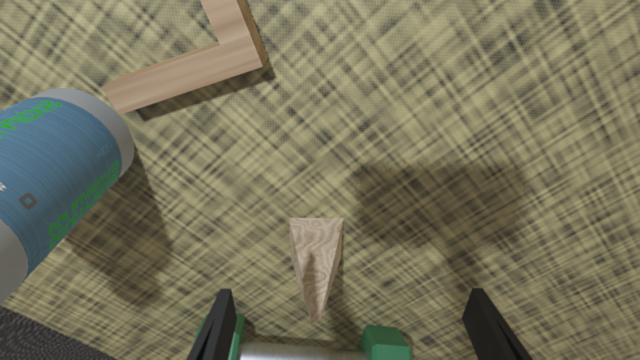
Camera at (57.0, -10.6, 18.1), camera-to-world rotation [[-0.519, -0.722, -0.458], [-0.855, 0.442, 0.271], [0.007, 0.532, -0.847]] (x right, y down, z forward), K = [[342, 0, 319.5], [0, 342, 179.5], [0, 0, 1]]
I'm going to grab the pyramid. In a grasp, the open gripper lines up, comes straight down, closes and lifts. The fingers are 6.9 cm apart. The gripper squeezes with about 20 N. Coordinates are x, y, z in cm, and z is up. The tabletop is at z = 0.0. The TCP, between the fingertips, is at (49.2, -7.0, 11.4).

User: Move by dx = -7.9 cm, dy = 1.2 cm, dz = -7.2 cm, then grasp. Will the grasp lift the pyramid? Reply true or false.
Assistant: false

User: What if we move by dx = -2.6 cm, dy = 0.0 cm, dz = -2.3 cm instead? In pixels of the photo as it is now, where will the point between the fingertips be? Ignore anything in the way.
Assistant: (378, 292)

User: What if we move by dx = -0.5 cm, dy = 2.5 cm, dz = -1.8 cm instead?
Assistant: (293, 294)
